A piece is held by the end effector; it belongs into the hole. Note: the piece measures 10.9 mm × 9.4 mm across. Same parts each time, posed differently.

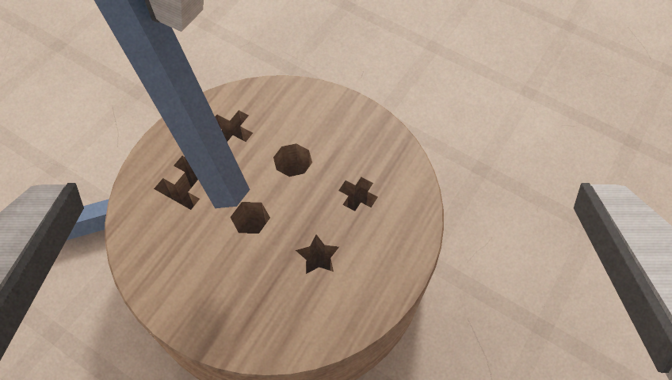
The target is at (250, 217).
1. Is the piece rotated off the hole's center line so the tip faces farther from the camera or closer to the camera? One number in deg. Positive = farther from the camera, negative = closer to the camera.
-12
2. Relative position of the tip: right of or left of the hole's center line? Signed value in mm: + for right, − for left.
-3.7

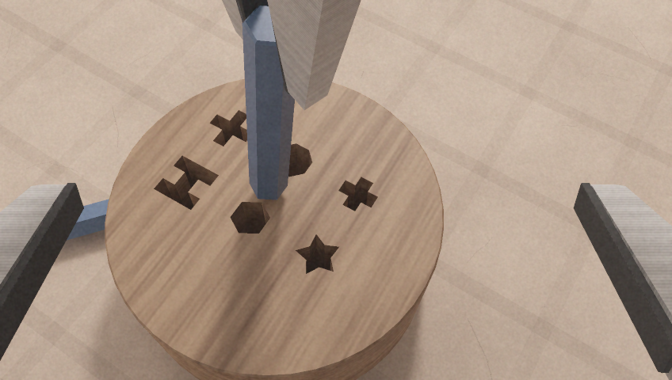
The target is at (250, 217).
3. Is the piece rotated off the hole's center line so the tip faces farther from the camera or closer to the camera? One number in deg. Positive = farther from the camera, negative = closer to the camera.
4
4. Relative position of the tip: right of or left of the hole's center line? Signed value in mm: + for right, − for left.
6.8

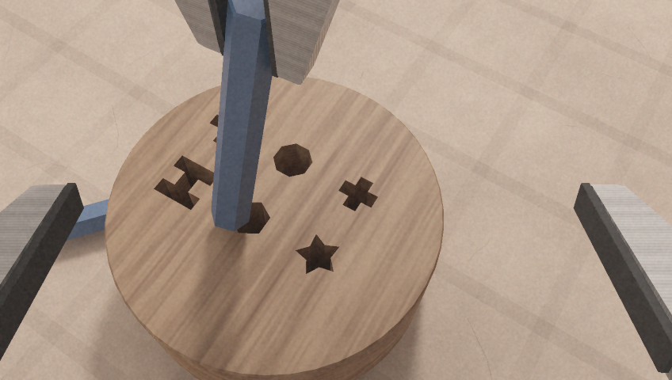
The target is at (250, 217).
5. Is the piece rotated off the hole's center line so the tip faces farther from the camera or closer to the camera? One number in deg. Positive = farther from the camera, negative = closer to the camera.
-8
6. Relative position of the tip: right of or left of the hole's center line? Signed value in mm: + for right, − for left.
-5.4

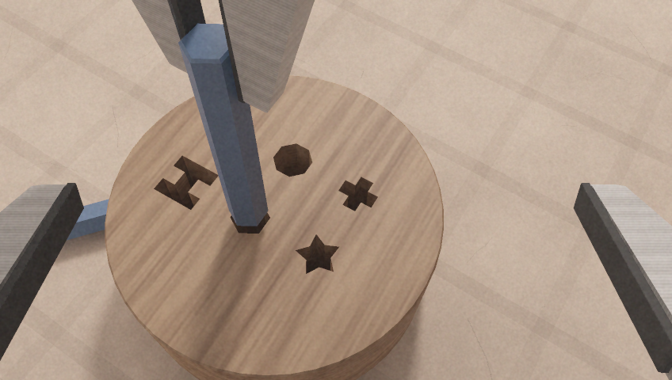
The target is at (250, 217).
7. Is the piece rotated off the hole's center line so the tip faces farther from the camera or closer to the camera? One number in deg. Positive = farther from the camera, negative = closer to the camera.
0
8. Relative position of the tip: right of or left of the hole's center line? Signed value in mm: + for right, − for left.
0.0

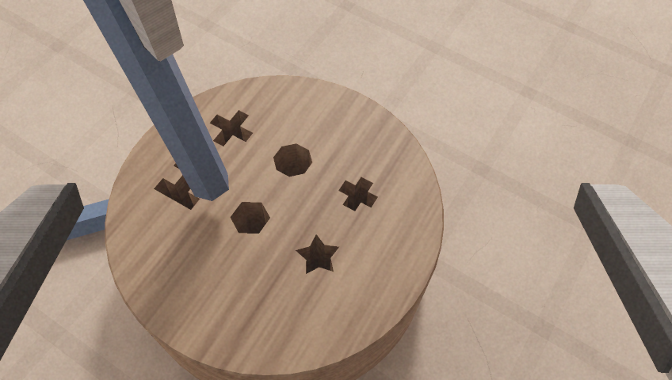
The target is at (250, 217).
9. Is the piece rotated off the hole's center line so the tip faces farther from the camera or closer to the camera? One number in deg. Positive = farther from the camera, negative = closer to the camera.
-8
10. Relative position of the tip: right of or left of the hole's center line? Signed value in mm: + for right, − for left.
-7.7

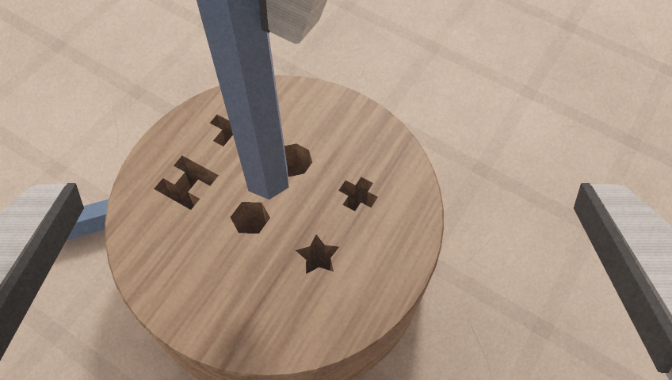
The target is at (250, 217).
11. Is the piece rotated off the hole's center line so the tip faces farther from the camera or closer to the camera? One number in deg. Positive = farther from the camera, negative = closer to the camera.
1
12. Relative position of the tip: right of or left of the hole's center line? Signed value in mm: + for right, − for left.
6.4

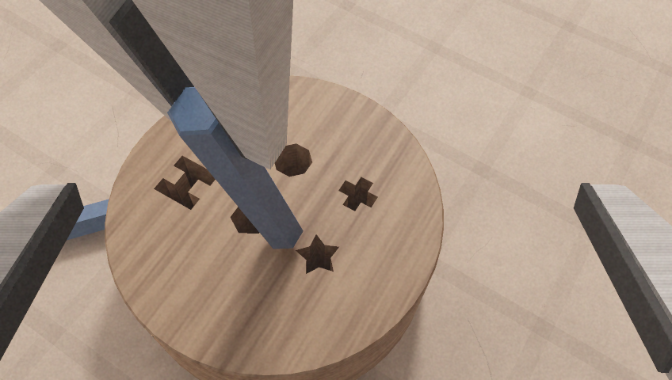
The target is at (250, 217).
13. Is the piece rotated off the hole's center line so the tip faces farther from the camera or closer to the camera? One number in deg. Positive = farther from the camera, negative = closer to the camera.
4
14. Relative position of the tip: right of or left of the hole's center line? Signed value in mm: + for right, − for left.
8.4

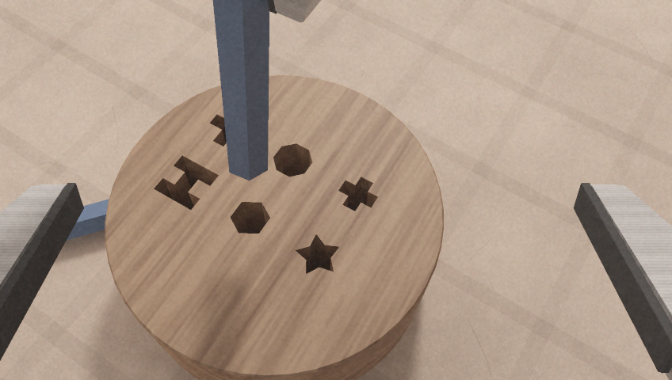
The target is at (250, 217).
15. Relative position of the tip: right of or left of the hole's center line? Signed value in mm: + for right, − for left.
2.5
